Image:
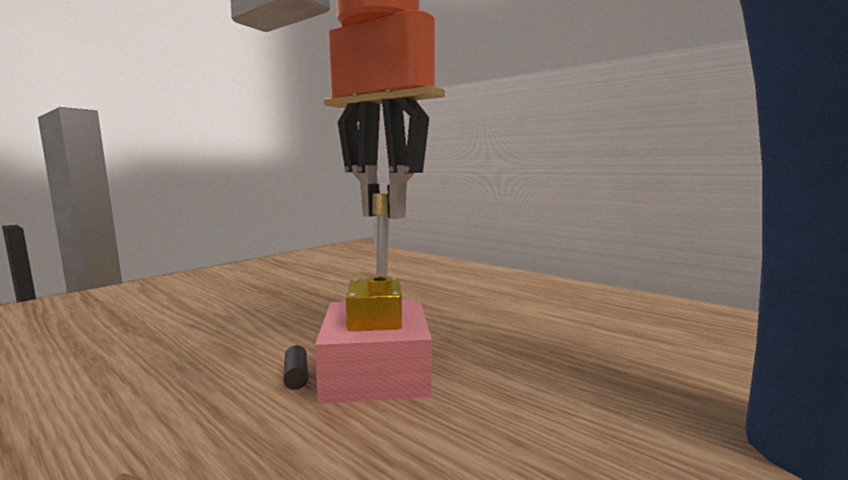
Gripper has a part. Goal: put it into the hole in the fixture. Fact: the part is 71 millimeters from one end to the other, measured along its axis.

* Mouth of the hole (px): (379, 279)
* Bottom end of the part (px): (381, 274)
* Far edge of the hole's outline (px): (379, 277)
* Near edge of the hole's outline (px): (379, 281)
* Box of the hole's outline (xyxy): [372, 277, 386, 281]
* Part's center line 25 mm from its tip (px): (382, 246)
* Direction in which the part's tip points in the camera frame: [-0.03, 0.99, 0.12]
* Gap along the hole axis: 3.4 mm
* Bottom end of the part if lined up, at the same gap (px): (379, 275)
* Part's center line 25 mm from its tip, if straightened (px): (381, 246)
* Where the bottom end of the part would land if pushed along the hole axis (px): (382, 278)

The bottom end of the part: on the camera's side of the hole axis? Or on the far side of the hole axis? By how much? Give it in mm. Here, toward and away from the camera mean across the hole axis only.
Unclear from this view: probably between 8.0 mm to the camera's side and 6.0 mm to the far side. I'd look again from closer, or from another side.

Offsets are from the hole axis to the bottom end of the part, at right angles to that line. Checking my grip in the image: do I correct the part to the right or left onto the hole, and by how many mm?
Left, 1.9 mm

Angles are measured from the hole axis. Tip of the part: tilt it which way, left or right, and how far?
2° to the right

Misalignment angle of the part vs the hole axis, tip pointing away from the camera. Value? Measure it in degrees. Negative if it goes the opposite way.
-3
